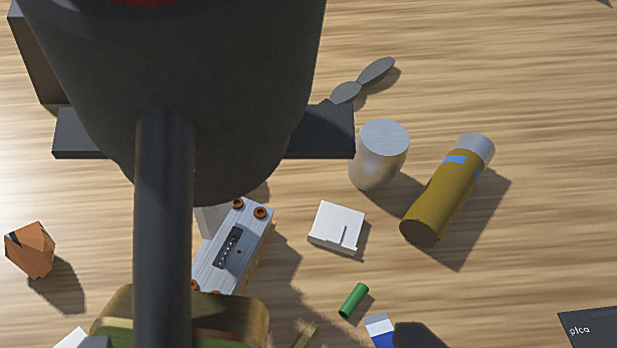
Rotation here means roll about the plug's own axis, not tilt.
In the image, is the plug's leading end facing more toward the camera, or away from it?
away
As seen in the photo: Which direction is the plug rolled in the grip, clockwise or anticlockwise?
clockwise
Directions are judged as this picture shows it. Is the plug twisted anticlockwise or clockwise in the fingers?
clockwise
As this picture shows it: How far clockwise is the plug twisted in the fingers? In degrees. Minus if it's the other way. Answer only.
+23
